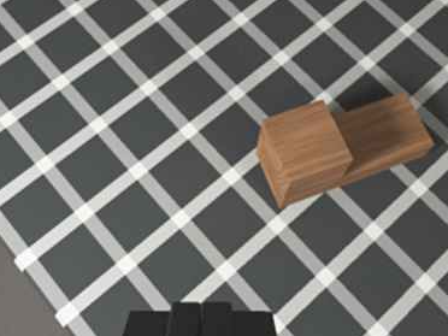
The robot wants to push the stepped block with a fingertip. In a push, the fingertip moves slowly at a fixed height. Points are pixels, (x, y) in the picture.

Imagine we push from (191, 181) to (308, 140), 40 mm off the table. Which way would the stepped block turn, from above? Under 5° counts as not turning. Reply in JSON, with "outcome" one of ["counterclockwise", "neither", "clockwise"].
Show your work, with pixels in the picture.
In the picture, it goes mostly right.
The center of mass is at (327, 149). Projected to the push's height, it's at (337, 131).
The push's line passes through the center of mass.
Pushing right, through the center of mass, slides it with almost no turn.
Answer: {"outcome": "neither"}
